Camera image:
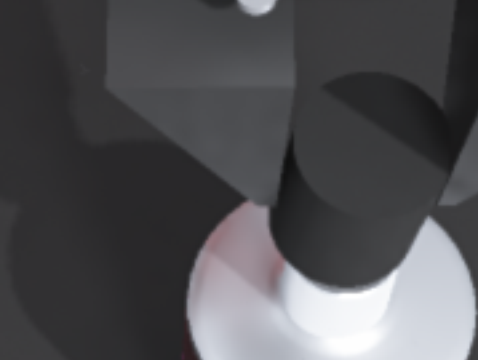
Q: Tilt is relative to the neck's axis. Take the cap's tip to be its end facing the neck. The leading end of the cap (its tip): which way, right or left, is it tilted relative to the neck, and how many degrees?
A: Left, 5°
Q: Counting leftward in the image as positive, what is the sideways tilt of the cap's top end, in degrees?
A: -5°
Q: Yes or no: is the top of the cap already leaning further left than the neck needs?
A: no
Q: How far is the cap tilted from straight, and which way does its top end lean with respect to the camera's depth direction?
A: 4 degrees, top end toward the camera
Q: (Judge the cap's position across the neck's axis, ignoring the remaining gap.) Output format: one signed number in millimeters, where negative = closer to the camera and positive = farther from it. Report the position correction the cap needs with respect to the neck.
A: 2
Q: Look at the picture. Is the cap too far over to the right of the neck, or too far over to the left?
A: left
